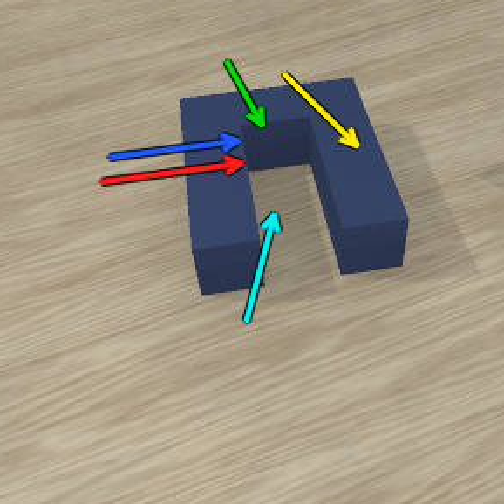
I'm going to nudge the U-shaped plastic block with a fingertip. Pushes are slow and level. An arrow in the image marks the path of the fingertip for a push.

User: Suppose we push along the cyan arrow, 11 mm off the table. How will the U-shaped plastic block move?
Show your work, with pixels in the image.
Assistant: The push goes from (246, 320) to (274, 214).
In the image, it goes mostly up.
The center of mass is at (281, 169). Projected to the push's height, it's at (282, 175).
The push's line passes through the center of mass.
Pushing up, through the center of mass, slides it with almost no turn.
Answer: It slides along with almost no turn.
